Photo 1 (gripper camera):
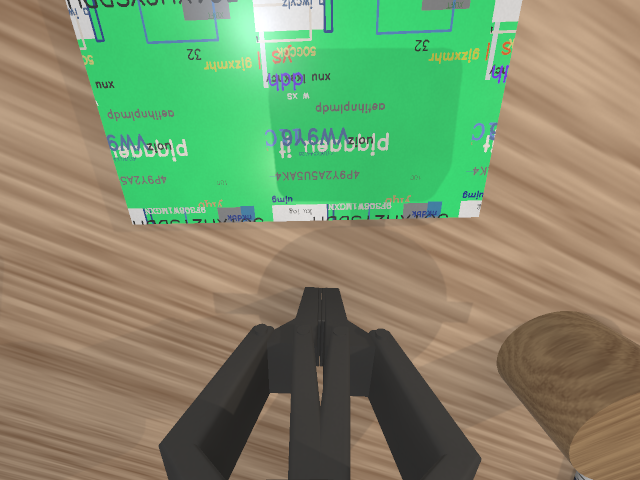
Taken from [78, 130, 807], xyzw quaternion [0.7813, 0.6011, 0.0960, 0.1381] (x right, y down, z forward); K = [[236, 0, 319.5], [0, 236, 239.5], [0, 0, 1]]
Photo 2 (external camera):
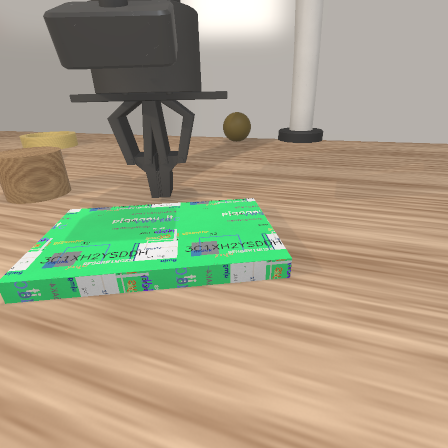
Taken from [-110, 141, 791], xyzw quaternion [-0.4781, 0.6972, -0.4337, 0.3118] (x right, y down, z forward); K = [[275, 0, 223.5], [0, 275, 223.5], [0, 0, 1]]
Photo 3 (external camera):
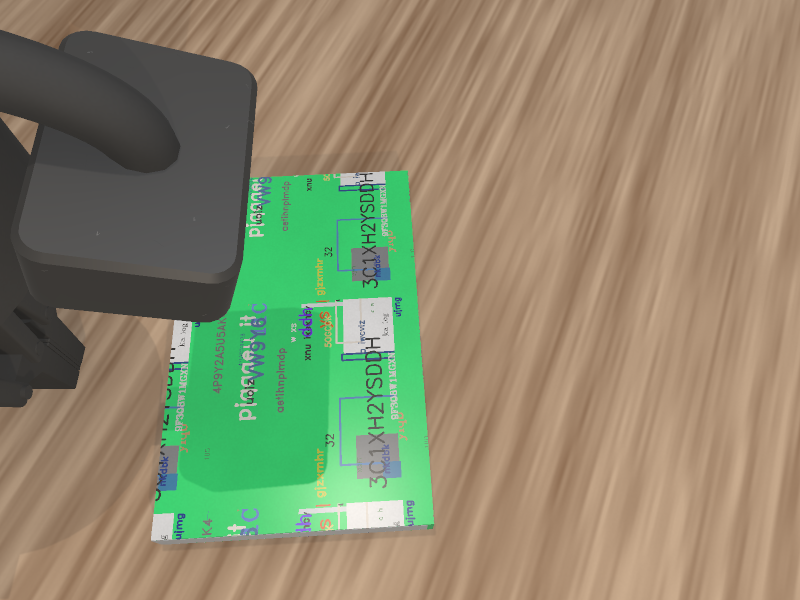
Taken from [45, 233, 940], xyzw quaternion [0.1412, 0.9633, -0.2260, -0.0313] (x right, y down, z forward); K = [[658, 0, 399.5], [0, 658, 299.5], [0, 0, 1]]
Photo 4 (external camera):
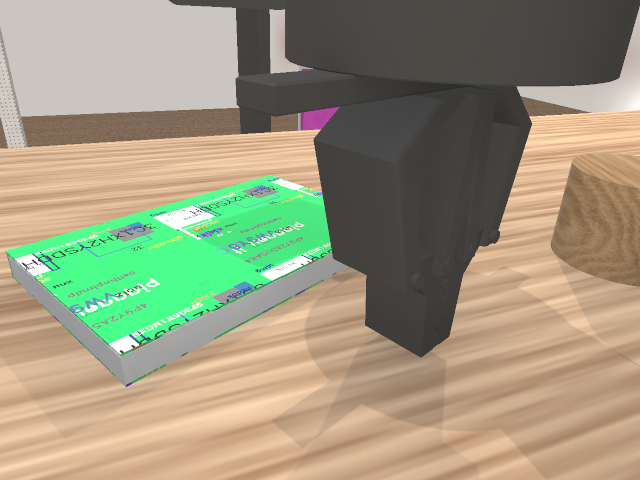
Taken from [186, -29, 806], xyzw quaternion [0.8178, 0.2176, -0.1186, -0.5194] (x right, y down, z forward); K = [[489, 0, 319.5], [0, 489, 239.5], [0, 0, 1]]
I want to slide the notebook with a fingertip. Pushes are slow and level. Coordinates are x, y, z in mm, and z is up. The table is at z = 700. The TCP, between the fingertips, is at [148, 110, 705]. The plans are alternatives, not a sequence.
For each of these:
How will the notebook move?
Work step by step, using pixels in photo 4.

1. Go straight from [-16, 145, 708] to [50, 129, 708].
Center of mass: [222, 245]
Path: [141, 198] to [219, 237]
Looking along the push, its line passes 2 mm left of the center of mass.
That leaves almost no lever to turn it.
Answer: It slides along with almost no turn.

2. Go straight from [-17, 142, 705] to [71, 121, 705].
Center of mass: [222, 245]
Path: [136, 204] to [245, 261]
Looking along the push, its line passes 1 mm right of the center of mass.
That leaves almost no lever to turn it.
Answer: It slides along with almost no turn.
